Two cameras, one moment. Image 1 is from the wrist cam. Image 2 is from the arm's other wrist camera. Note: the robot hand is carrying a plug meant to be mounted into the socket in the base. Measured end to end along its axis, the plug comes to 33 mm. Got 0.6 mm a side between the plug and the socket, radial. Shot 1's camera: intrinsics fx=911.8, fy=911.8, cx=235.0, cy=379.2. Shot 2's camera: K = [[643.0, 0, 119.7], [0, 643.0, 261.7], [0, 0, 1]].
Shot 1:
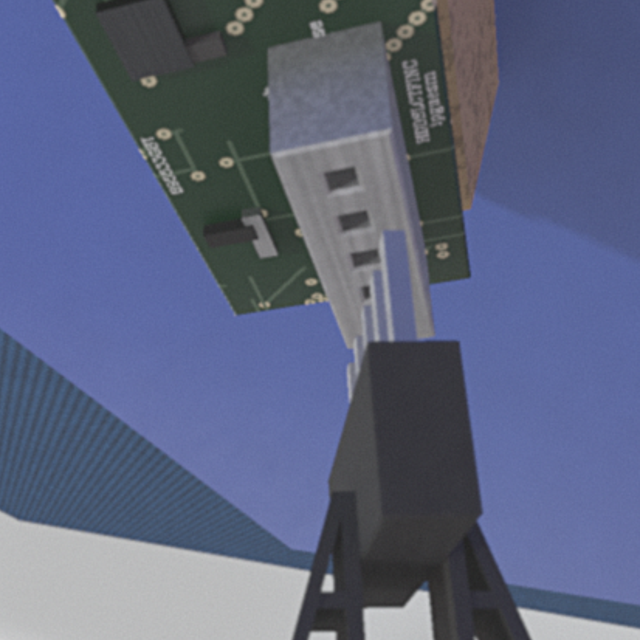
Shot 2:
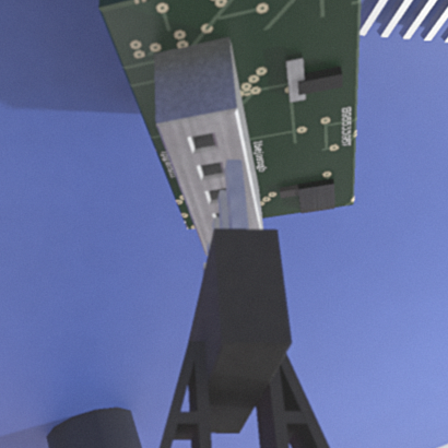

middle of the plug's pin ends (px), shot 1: [372, 309]
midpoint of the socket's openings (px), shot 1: [365, 260]
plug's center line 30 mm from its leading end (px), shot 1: [393, 547]
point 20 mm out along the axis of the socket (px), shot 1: [377, 403]
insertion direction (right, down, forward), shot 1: [0.00, -0.89, 0.46]
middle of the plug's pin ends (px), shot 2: [219, 221]
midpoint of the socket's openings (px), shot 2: [218, 196]
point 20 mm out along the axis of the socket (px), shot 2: [226, 292]
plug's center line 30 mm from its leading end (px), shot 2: [231, 380]
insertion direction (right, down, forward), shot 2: [0.00, -0.88, 0.48]
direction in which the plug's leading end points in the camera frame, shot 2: [0.02, -0.86, 0.51]
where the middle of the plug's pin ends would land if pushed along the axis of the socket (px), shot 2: [217, 191]
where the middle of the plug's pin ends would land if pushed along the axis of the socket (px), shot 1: [368, 266]
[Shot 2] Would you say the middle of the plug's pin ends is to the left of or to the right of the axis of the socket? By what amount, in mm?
0 mm
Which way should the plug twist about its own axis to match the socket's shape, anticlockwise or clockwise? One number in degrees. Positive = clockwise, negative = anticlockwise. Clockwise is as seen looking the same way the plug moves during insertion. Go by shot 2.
-17
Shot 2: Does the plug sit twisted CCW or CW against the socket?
It sits twisted 17° CW.
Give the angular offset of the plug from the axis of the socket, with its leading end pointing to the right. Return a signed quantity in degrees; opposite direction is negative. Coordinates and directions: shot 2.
0
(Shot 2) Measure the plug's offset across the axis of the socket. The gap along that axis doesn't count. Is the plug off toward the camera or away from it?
toward
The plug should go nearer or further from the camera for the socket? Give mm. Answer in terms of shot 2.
Further, 1 mm.
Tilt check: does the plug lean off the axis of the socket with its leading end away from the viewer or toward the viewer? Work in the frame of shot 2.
away
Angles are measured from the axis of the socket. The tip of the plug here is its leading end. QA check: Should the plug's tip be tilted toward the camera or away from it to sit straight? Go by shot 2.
The tip should be tilted 2° toward the camera.
